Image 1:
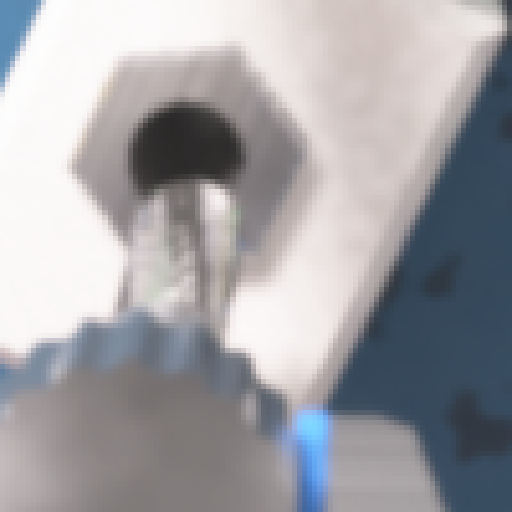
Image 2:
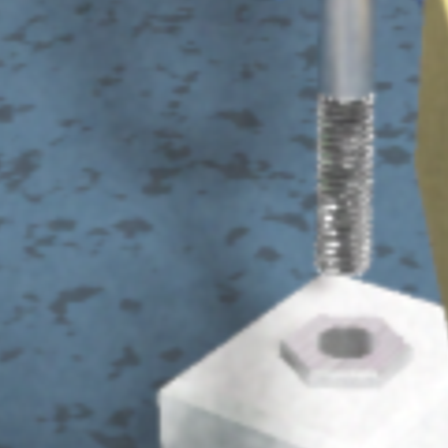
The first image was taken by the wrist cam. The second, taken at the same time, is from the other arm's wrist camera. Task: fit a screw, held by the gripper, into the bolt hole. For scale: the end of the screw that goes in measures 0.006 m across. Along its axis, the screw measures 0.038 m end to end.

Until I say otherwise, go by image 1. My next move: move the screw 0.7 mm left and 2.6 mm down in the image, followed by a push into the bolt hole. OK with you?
No. That move goes the wrong way. Swing the screw's back end 6.0° up in the image, pivoting on its tip. Move the screw 0.7 mm left and 2.6 mm up in the image. Then guide it straight in.
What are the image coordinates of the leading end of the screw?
(190, 230)
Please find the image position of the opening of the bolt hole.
(186, 159)
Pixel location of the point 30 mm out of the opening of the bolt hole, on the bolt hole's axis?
(142, 279)
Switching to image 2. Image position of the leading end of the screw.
(342, 266)
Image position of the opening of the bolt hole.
(346, 342)
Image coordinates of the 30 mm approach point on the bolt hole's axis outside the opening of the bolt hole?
(346, 76)
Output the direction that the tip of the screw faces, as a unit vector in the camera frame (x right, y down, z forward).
[0.00, 0.96, 0.28]
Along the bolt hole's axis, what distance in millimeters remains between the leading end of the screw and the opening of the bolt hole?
7.6 mm
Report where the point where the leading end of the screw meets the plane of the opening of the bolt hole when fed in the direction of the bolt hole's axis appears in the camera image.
(342, 329)
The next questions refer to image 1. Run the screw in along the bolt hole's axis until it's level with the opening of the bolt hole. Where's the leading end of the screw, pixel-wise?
(199, 202)
